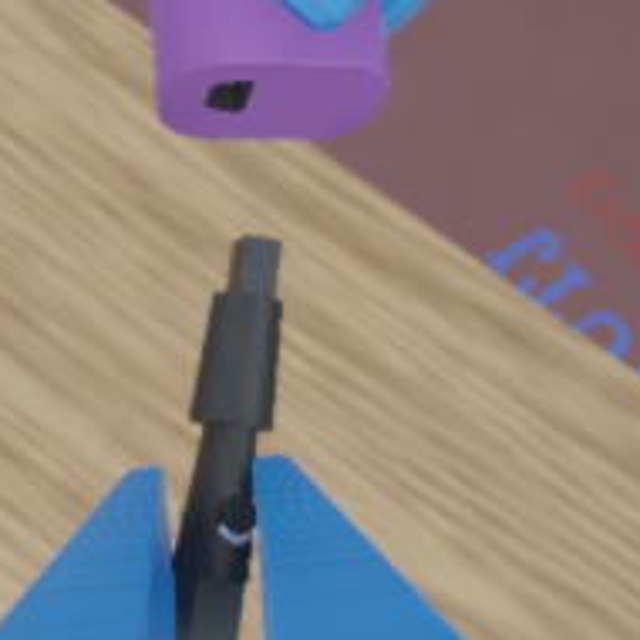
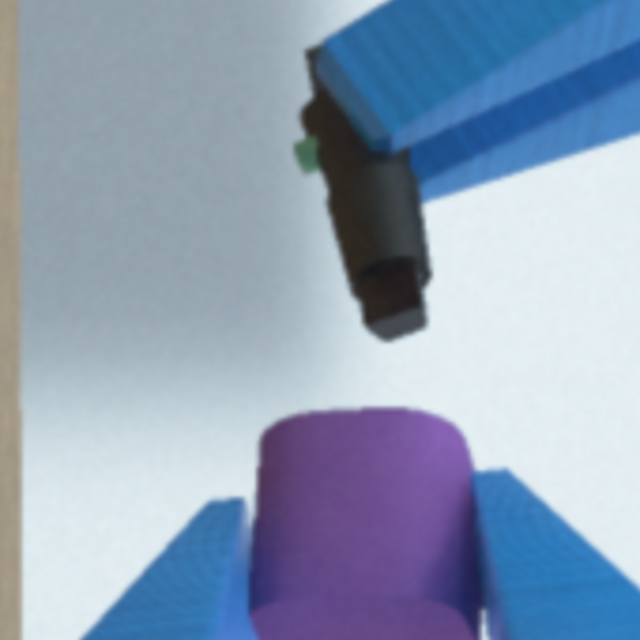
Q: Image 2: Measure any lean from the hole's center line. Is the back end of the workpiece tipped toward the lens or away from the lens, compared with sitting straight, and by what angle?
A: Away from the lens, 12.7°
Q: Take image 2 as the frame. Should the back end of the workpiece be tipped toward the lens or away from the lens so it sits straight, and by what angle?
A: Toward the lens, 12.7°
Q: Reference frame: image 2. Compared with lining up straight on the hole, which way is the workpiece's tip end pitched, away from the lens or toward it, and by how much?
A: Toward the lens, 12.7°
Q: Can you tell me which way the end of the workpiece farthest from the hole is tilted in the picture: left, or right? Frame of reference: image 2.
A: Left
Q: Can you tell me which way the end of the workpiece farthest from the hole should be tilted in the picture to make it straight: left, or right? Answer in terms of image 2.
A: Right
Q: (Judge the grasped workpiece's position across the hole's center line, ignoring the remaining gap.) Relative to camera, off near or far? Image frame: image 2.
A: Near
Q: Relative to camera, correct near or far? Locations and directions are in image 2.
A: Far
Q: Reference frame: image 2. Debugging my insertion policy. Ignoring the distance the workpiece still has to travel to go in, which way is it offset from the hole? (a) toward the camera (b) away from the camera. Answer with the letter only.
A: a
